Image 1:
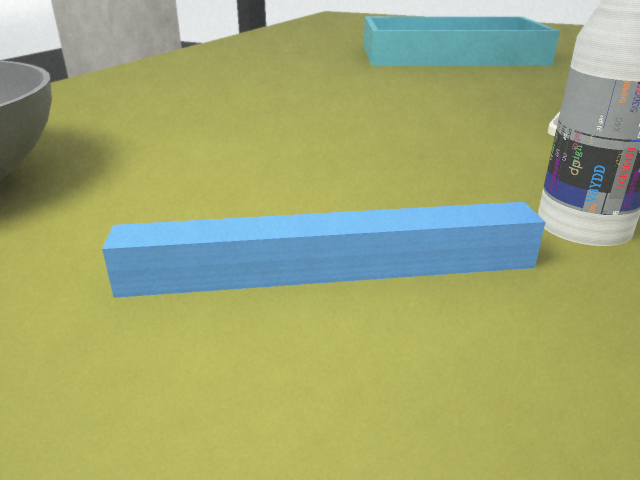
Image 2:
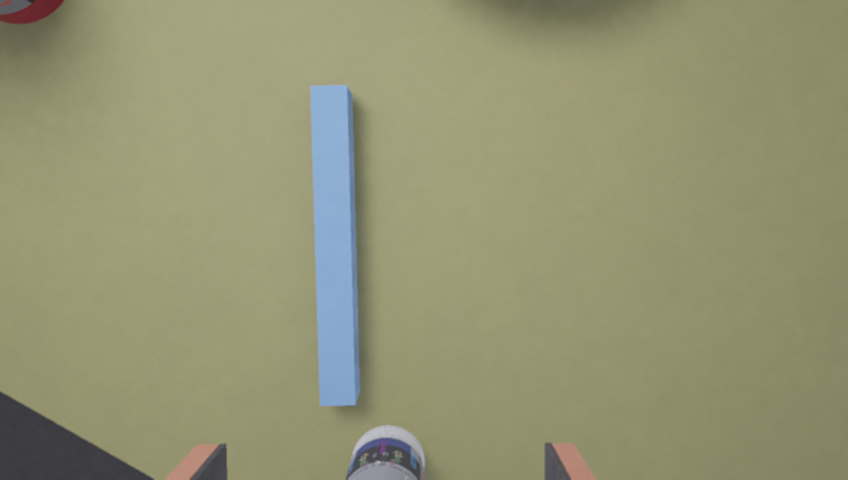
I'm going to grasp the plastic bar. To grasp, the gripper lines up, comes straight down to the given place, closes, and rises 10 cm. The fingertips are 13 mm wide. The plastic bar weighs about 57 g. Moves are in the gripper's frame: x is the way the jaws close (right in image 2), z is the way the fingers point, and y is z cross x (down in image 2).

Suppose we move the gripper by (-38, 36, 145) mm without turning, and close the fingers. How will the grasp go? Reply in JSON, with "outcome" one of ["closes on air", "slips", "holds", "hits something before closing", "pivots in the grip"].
{"outcome": "holds"}

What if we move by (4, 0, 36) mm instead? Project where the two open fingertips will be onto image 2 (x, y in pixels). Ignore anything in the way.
(277, 414) and (532, 413)

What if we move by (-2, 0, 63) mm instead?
(280, 387) and (503, 386)

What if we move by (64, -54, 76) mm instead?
(447, 247) and (660, 247)

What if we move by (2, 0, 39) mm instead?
(275, 410) and (525, 410)
